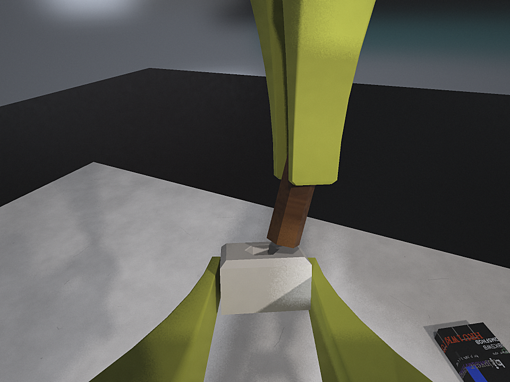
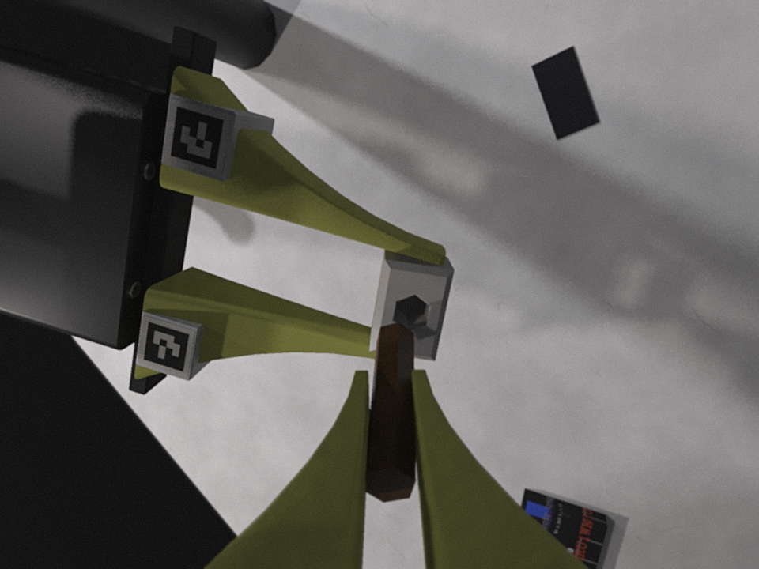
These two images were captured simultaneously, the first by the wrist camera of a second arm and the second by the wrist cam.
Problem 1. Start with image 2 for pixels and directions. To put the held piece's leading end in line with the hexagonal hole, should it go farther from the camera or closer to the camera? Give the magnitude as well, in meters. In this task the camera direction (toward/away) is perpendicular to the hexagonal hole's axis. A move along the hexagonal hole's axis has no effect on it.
0.005 m closer

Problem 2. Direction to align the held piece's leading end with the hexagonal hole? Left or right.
Right

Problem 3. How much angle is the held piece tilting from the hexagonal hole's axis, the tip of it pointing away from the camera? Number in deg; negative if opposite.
-13

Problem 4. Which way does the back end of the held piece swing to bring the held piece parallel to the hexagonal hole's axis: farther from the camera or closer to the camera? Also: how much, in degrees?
13° closer

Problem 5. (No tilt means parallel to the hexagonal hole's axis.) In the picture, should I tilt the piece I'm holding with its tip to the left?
Yes

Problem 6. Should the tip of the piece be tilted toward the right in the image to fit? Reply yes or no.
no

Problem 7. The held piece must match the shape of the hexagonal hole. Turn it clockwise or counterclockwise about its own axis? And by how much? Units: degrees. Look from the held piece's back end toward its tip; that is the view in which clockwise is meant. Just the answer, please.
2° counterclockwise

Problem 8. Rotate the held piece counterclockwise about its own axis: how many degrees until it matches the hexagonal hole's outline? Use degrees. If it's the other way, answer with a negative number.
2
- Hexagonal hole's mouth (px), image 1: (262, 249)
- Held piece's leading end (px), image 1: (282, 241)
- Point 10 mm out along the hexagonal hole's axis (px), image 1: (261, 218)
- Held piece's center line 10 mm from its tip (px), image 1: (291, 210)
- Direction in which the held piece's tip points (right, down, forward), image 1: [-0.23, 0.96, 0.15]
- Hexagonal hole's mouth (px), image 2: (412, 313)
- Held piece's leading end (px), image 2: (395, 337)
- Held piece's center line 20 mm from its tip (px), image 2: (392, 391)
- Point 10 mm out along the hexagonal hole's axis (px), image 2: (414, 328)
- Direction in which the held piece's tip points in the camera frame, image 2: [0.05, -0.51, 0.86]
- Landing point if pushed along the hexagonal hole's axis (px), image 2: (394, 332)
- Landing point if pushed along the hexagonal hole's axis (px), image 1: (282, 252)

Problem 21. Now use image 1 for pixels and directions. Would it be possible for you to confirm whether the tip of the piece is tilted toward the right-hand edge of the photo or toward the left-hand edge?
It is tilted toward the left-hand edge.

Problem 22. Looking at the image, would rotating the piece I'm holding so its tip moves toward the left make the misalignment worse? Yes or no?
Yes

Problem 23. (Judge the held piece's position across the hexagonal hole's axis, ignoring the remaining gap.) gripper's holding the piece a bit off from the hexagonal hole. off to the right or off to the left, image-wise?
to the right

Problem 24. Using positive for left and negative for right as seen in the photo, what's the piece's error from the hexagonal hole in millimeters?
-6 mm
